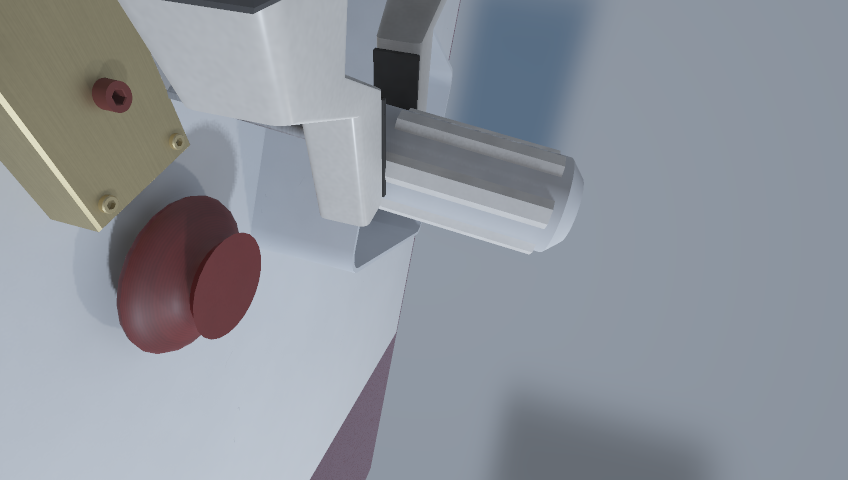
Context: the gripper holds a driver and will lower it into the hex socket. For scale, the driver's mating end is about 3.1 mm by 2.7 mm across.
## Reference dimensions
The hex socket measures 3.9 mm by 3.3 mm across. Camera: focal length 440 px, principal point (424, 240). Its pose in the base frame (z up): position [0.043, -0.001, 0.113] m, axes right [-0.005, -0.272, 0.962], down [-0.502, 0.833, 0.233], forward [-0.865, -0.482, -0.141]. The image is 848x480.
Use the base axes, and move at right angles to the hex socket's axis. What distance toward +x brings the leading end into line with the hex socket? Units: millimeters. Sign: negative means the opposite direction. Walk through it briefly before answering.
Move toward the bottom of the picture ≈ 3.5 mm, along [-0.64, 0.77, 0.00]
Move further from the camera ≈ 10.0 mm, along [-0.77, -0.64, 0.00]
x: 3.5 × -0.64 + 10.0 × -0.77 = -9.9 mm
Answer: -9.9

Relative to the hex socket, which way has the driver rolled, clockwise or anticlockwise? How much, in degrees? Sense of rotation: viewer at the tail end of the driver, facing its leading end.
Clockwise, 6 deg

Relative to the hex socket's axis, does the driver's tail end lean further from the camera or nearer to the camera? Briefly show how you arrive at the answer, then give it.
If it were straight, the driver would be seen about 50° from end-on
It's seen about 53° from end-on
Its tail end leans 53 - 50 = 3° further from the camera, so its leading end points nearer to the camera
Answer: Further

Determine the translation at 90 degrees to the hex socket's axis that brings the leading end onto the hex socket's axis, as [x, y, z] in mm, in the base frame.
[-9.9, -3.8, 0.0]

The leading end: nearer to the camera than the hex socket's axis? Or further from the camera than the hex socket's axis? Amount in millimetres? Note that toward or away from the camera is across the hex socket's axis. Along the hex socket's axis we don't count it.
Nearer, 10.0 mm

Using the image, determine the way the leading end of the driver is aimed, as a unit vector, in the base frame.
[0.09, -0.02, -1.00]

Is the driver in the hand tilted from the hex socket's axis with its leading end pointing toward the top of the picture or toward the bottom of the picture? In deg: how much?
Up, 4 deg

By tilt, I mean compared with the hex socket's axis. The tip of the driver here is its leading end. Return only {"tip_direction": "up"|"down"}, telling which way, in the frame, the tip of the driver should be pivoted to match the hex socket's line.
{"tip_direction": "down"}

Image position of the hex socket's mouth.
(119, 97)

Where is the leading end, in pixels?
(171, 91)

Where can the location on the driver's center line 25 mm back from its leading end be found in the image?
(282, 124)

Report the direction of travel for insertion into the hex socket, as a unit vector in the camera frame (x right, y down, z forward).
[-0.96, -0.23, 0.14]

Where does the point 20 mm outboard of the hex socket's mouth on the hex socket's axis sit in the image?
(193, 113)

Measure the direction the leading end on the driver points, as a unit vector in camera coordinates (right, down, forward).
[-0.95, -0.29, 0.07]

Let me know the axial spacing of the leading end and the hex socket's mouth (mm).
22.1 mm

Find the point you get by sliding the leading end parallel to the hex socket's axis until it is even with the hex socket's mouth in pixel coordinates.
(81, 73)
